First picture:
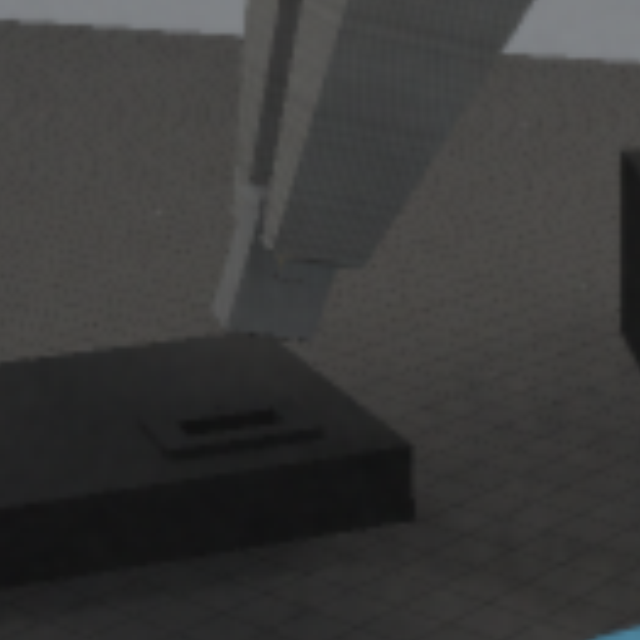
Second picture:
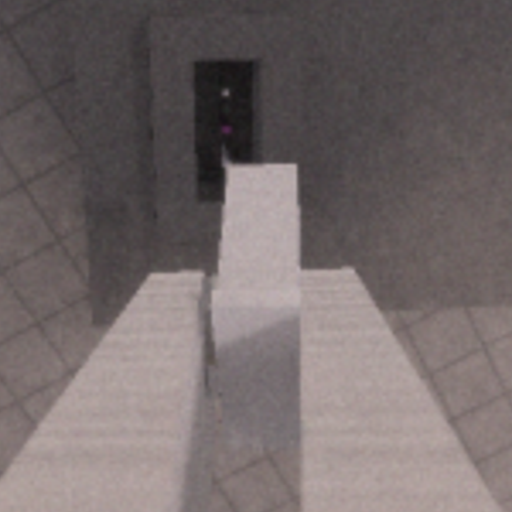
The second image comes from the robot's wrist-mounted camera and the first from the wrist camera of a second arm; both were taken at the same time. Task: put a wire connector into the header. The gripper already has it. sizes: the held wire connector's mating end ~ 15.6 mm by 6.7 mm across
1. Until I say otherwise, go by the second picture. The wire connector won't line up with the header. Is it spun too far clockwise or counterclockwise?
It's spun 3° too far counterclockwise.

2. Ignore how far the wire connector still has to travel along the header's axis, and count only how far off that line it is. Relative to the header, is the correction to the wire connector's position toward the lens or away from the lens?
Toward the lens

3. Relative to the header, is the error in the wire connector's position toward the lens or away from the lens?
Away from the lens

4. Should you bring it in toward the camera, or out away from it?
In toward the camera

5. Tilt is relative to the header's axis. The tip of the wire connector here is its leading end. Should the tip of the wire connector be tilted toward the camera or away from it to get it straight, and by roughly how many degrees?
Away from the camera, 14°

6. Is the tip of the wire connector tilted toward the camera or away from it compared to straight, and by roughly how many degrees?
Toward the camera, 14°

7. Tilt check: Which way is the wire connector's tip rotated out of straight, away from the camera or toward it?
The tip is rotated 14° toward the camera.

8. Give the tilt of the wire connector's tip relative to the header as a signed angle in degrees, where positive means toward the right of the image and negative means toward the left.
+13°
